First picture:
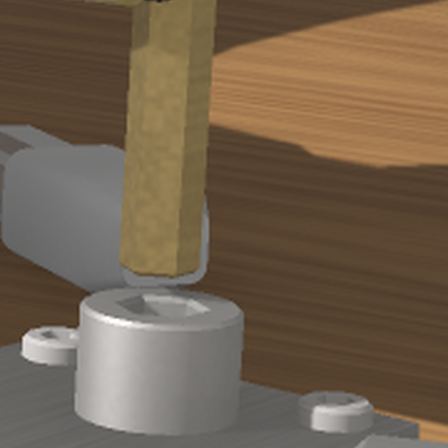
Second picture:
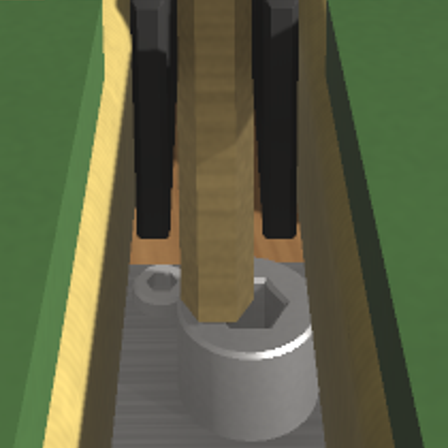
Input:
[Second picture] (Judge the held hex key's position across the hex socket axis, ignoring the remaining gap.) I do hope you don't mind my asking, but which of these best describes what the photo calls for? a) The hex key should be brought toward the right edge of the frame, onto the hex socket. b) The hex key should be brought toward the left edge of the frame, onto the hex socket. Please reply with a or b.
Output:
a

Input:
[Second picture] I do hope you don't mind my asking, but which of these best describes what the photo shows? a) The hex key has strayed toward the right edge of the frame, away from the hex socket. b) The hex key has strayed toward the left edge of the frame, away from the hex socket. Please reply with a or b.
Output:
b

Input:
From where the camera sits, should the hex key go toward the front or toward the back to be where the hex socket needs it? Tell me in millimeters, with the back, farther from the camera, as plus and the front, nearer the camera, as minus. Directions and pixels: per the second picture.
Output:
+3 mm
